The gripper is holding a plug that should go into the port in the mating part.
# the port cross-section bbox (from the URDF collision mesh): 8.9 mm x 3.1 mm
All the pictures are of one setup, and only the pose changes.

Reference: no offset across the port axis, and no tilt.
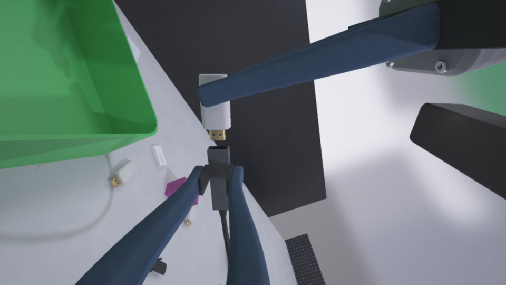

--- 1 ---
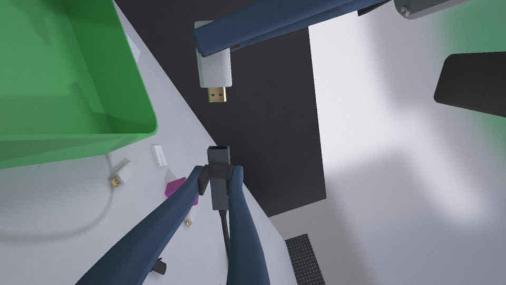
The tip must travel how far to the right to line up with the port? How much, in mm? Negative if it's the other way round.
-1
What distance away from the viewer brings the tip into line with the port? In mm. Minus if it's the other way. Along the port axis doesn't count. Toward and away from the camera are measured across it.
5
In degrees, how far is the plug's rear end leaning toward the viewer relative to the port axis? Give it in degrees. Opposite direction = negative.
-5
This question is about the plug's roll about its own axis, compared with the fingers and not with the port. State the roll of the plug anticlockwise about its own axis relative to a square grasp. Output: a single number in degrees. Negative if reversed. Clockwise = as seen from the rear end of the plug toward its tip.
0
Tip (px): (217, 101)

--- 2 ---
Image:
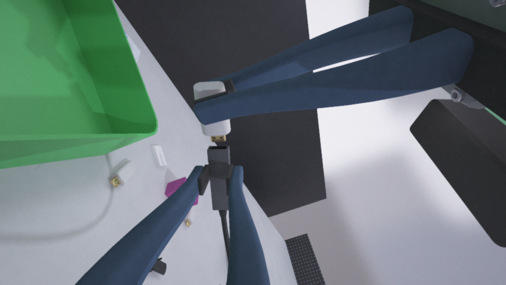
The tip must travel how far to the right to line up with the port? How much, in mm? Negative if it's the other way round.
0
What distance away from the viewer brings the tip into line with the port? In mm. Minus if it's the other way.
-2
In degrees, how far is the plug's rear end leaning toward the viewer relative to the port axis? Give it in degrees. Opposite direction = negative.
21
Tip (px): (218, 140)

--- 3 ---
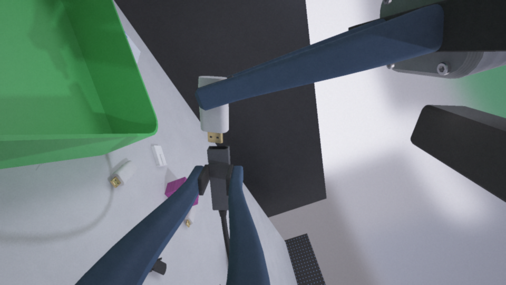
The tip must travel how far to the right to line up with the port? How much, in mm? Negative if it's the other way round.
1
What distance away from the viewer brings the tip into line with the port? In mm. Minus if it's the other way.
1
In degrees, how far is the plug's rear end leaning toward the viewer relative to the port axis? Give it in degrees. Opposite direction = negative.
1
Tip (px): (215, 142)

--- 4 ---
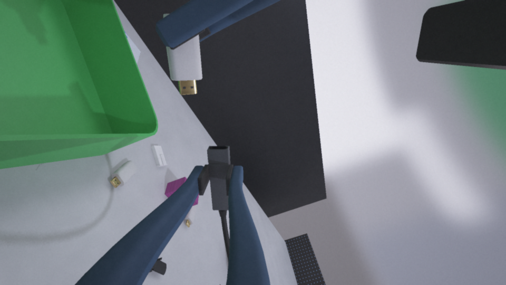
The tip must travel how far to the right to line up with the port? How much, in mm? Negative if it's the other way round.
13
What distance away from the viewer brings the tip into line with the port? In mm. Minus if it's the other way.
-4
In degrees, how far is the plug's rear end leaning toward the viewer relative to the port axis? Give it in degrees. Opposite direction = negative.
0
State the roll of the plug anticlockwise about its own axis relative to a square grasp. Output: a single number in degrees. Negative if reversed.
24
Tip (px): (188, 94)
